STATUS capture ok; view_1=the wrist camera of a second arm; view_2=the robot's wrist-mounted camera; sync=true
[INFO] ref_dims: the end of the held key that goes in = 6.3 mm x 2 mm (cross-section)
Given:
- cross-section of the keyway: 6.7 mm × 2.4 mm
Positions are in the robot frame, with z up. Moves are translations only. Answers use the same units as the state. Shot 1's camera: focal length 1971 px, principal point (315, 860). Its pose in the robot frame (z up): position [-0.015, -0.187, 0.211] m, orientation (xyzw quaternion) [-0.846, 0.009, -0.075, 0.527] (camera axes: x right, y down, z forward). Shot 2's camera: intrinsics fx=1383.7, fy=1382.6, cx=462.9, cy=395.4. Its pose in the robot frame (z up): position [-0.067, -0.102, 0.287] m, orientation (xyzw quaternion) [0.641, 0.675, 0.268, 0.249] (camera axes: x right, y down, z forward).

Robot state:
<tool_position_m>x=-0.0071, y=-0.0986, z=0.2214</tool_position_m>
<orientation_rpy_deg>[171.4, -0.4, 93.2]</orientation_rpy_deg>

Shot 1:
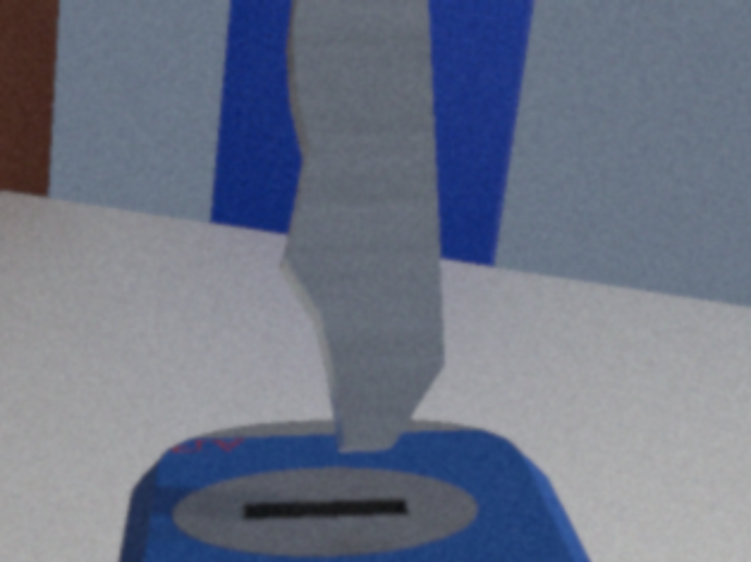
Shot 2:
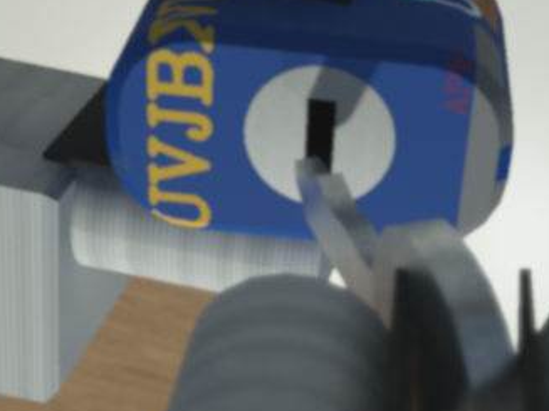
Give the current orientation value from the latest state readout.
[171.4, -0.4, 93.2]
